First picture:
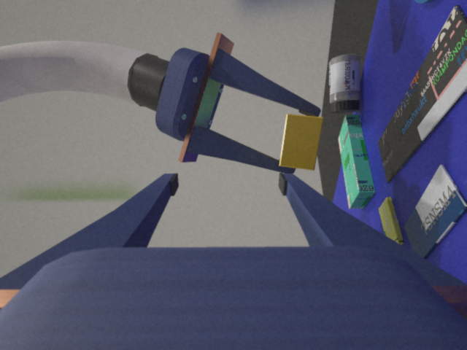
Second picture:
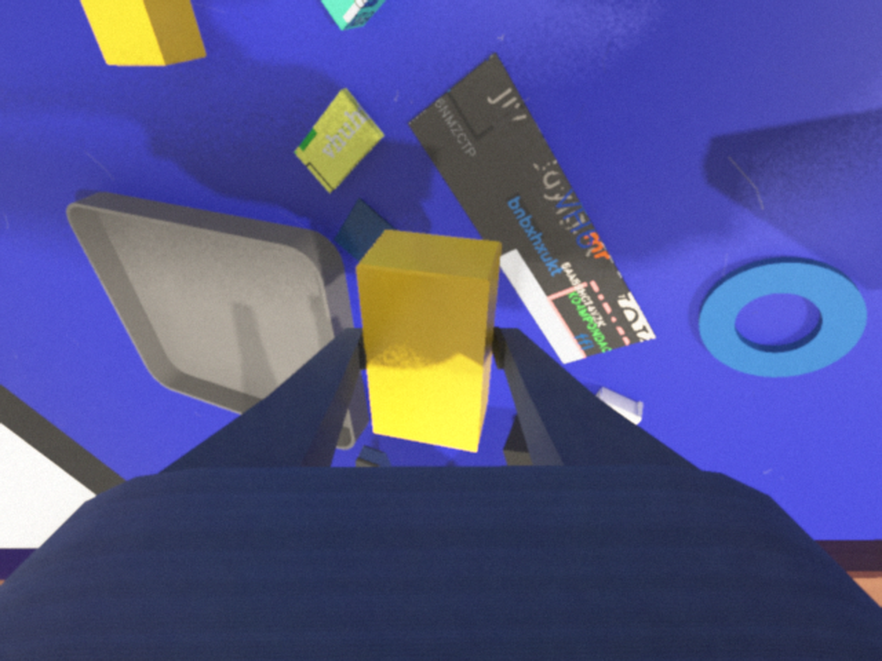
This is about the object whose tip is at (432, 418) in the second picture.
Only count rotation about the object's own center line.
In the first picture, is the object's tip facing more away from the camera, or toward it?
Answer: toward
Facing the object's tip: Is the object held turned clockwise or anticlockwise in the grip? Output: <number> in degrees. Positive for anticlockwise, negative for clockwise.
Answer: 14
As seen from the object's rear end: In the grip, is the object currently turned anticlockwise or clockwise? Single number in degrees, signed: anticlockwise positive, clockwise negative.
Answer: -14
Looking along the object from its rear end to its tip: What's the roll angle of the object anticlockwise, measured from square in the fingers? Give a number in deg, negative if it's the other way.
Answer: -14
